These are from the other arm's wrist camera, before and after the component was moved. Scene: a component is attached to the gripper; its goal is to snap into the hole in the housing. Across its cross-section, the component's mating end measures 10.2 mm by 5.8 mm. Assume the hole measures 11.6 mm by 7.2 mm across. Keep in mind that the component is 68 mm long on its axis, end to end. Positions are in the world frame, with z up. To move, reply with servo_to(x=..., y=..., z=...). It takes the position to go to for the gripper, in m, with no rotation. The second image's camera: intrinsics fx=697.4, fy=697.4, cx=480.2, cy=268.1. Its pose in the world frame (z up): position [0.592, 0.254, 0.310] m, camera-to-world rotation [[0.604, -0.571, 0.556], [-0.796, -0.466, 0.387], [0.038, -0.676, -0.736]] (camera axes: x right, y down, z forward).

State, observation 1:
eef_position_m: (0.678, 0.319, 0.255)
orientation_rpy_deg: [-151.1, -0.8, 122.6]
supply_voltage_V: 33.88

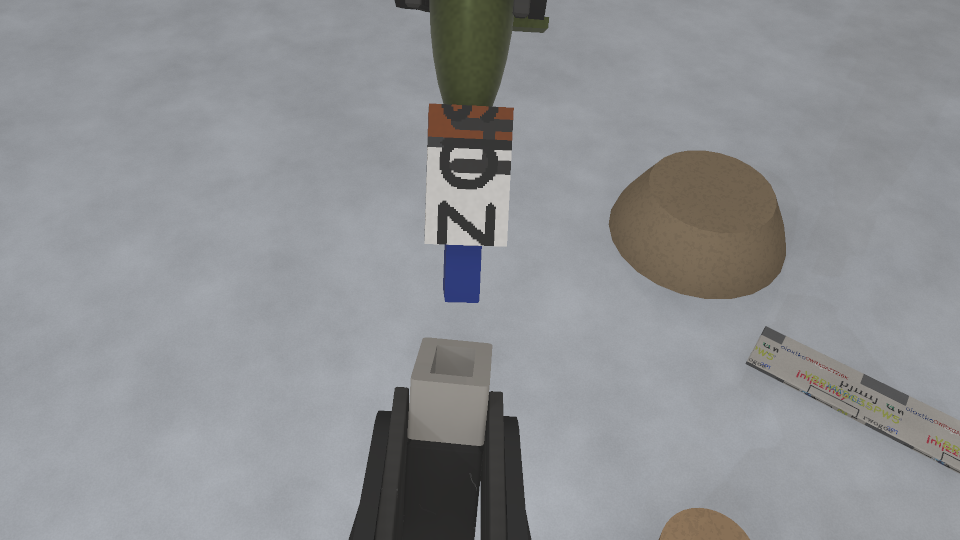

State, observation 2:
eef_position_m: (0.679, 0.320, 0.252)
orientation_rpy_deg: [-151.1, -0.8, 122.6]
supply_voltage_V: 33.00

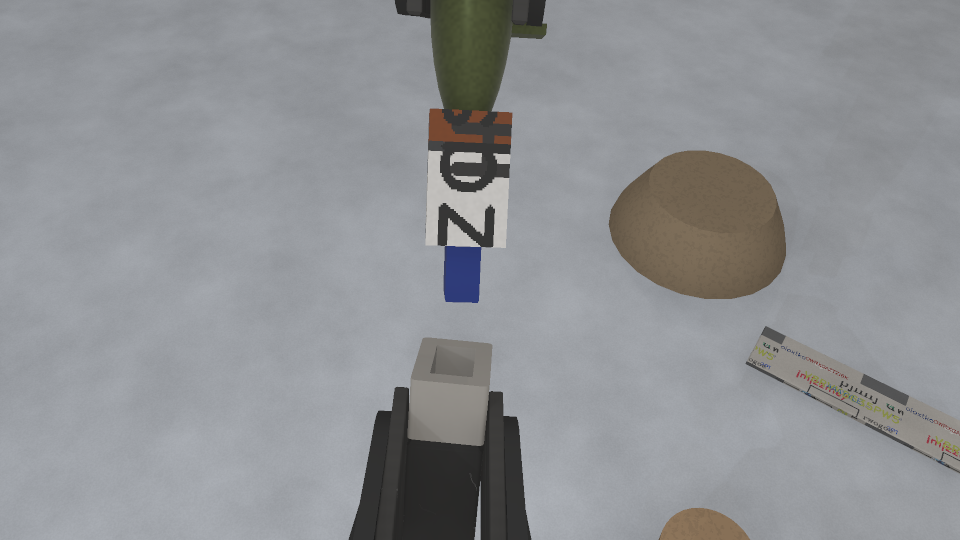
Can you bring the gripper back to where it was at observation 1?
servo_to(x=0.678, y=0.319, z=0.255)
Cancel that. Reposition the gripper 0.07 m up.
servo_to(x=0.679, y=0.320, z=0.322)
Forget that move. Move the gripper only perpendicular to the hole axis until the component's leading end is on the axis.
servo_to(x=0.676, y=0.318, z=0.254)
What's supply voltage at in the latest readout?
33.00 V
